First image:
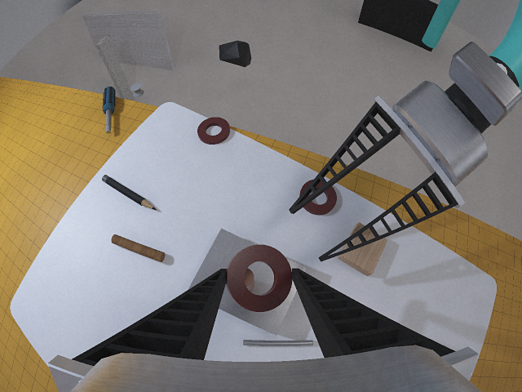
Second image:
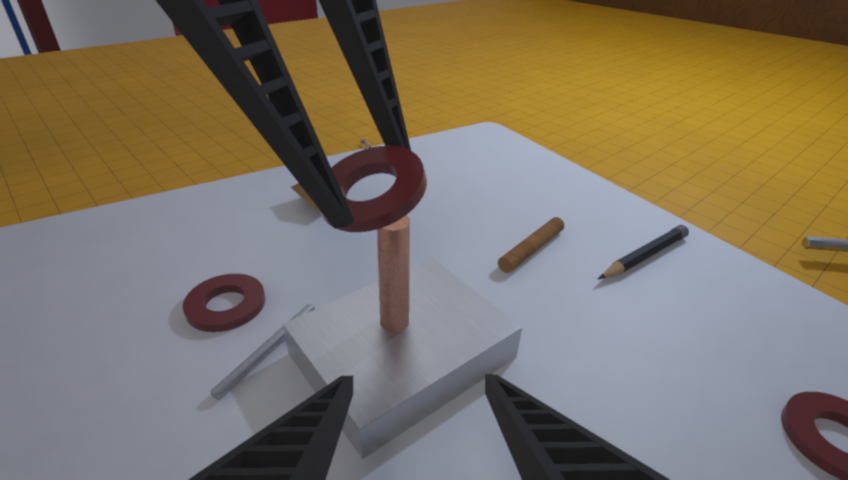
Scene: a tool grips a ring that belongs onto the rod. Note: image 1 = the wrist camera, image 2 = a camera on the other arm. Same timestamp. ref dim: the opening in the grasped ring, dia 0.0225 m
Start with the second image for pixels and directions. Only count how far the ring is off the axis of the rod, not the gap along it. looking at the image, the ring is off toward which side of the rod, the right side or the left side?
the left side

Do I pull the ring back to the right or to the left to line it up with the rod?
right

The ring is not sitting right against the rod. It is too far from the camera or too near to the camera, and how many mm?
Too near to the camera, by 7.0 mm.

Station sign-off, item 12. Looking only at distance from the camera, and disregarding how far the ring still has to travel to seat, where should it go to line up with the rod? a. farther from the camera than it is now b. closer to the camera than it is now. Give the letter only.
a

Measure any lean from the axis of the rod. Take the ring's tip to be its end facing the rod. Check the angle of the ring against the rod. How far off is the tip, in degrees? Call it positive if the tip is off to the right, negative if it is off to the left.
+16°

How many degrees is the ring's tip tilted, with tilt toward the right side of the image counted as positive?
16°

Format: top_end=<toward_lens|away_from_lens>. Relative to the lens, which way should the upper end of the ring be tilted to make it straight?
top_end=away_from_lens
